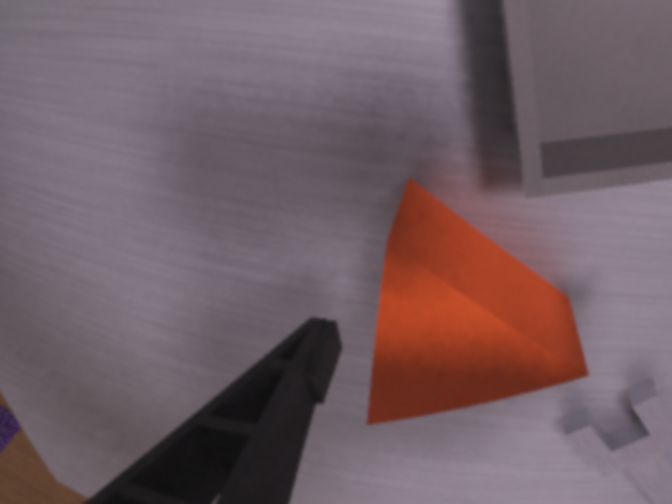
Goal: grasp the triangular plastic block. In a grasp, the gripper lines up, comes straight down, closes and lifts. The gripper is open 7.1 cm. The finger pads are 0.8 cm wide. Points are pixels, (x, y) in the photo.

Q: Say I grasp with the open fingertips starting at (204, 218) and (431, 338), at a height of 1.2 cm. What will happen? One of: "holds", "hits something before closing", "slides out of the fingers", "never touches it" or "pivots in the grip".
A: hits something before closing
